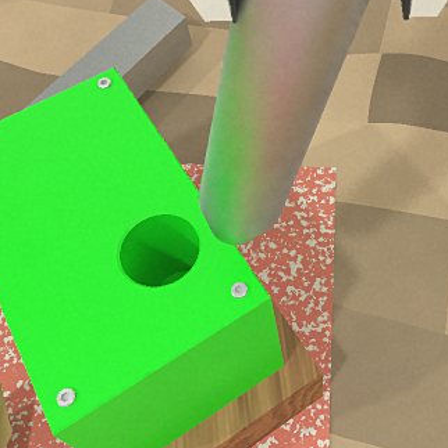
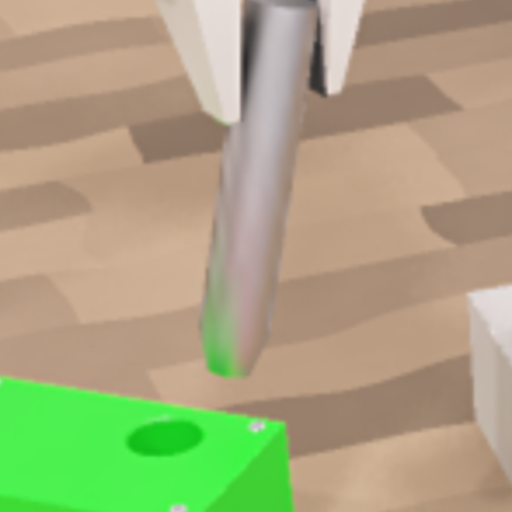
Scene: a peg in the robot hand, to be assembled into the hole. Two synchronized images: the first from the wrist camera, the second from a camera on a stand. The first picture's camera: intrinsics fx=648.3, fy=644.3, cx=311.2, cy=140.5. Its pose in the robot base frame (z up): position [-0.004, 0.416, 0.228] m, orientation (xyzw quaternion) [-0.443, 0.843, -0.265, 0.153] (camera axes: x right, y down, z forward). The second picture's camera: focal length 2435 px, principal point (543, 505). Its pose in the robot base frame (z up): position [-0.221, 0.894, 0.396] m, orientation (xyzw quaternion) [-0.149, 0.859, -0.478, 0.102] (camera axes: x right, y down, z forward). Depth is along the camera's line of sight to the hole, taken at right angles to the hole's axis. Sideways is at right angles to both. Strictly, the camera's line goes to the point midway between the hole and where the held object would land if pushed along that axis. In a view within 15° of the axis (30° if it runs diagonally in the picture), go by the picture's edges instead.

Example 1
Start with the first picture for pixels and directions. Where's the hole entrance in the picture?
(159, 248)
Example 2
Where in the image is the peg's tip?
(234, 221)
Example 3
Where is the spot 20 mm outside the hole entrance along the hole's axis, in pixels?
(140, 209)
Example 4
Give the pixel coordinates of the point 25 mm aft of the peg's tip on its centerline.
(250, 168)
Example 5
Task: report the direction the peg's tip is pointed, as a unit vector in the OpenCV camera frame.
[-0.23, 0.55, 0.80]
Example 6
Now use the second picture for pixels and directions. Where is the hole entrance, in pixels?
(165, 436)
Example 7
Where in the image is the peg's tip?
(228, 369)
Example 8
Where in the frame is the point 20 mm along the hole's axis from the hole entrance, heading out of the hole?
(156, 369)
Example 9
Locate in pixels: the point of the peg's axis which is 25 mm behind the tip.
(241, 281)
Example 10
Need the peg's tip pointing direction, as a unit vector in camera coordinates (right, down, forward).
[-0.18, 0.90, 0.40]
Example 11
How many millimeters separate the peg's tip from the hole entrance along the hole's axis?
13.0 mm
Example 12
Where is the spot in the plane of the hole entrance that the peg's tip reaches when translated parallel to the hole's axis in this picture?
(233, 412)
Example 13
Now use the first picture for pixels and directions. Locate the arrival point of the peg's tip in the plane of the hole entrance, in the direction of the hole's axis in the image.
(240, 246)
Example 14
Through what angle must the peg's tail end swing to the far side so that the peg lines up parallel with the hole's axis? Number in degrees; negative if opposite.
7
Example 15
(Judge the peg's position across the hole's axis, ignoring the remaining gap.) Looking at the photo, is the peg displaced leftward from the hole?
No
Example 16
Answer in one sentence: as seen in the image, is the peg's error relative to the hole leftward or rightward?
Its error is rightward.
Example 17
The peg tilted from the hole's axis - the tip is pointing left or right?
left
